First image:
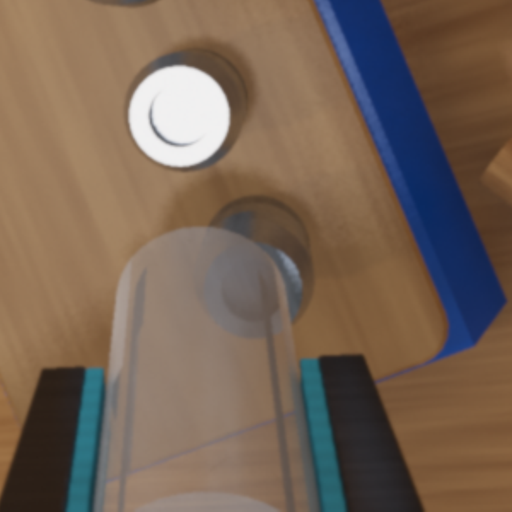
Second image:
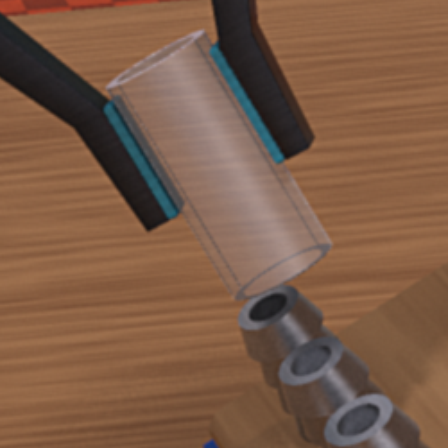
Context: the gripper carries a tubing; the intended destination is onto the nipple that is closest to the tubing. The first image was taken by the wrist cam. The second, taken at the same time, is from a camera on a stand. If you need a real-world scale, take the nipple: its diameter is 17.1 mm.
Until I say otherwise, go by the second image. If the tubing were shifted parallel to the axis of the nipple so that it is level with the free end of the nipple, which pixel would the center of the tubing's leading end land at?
[297, 295]

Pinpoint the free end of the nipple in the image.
[267, 307]

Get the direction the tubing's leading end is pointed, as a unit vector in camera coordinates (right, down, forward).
[0.52, 0.85, 0.03]

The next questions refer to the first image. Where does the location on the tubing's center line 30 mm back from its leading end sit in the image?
[204, 451]

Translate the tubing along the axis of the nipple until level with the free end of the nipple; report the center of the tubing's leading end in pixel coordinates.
[204, 289]

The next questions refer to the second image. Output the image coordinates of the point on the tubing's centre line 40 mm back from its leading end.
[178, 98]

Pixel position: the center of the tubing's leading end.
[282, 272]

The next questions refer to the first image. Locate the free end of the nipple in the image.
[252, 290]

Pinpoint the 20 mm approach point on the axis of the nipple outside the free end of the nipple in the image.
[248, 330]

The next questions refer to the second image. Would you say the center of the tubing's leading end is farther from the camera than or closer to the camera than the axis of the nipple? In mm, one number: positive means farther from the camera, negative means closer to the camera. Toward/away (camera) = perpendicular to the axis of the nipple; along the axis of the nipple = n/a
-2.2

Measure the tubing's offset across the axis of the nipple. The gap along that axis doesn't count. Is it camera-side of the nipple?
Yes.

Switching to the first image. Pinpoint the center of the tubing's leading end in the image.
[201, 300]

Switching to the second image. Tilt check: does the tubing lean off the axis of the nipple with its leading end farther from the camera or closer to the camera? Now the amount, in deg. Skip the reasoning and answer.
Closer, 18.1°

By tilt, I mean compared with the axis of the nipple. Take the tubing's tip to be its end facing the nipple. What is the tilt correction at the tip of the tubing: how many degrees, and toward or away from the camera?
18.1° away from the camera

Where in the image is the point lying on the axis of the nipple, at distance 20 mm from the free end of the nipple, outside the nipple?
[219, 231]
